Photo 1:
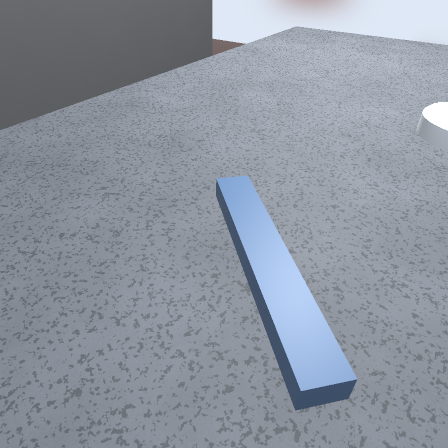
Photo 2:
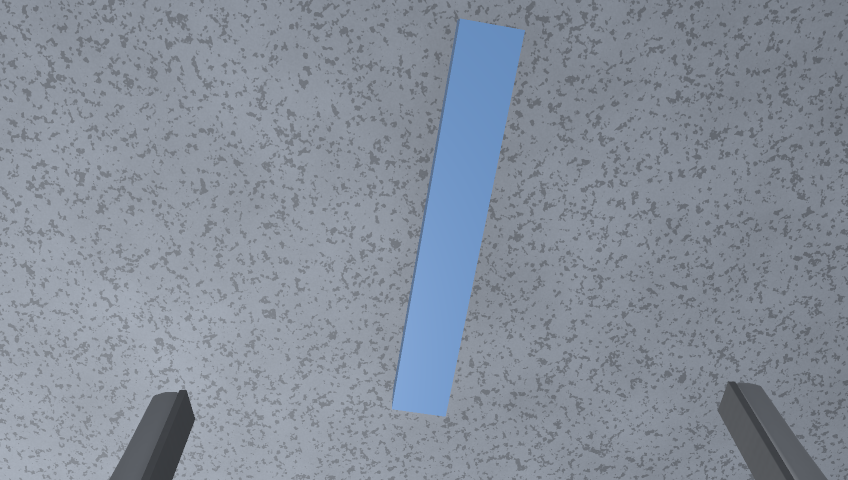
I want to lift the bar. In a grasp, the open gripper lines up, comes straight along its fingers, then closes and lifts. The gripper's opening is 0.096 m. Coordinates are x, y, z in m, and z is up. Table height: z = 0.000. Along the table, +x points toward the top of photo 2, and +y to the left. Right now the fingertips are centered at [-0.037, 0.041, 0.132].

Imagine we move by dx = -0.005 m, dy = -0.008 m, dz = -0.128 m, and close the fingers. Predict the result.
It's held firmly, and lifts cleanly.

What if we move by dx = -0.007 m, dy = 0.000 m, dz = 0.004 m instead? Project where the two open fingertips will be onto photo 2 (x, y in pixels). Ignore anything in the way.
[187, 451] and [727, 442]
